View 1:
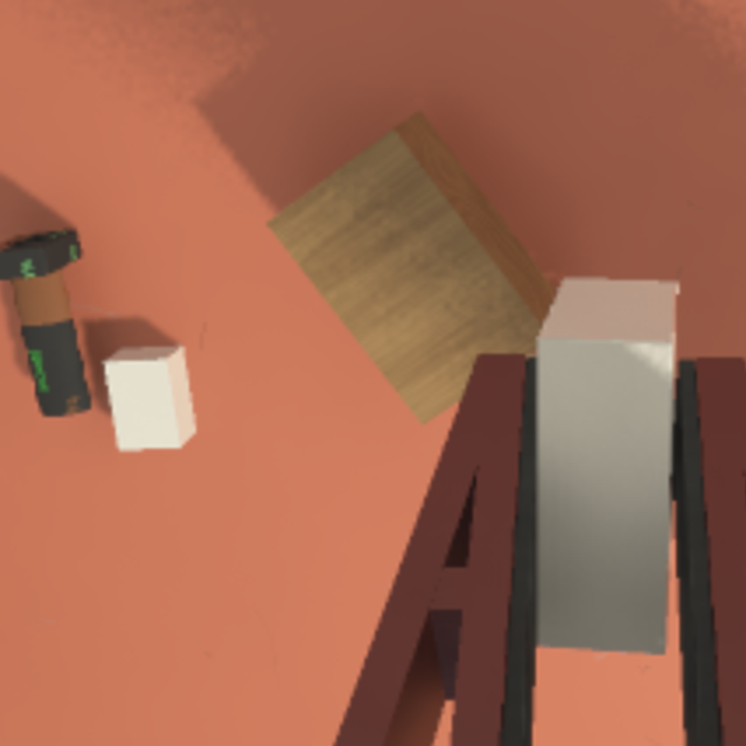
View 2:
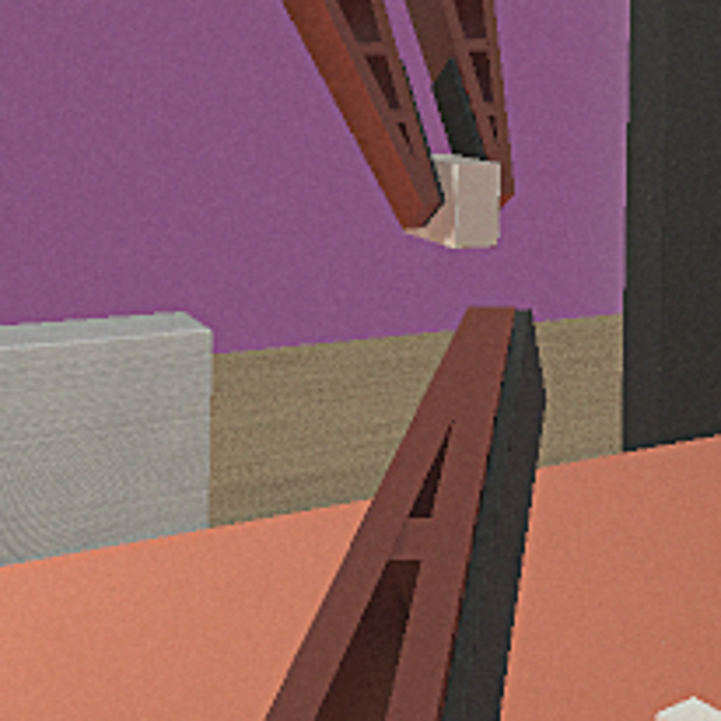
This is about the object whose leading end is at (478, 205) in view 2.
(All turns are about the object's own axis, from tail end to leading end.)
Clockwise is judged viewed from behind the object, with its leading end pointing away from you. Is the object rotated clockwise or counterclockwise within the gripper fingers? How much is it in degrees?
5° counterclockwise

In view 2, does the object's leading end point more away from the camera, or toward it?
Toward

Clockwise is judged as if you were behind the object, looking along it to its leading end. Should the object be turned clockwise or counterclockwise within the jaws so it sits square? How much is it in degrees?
5° clockwise
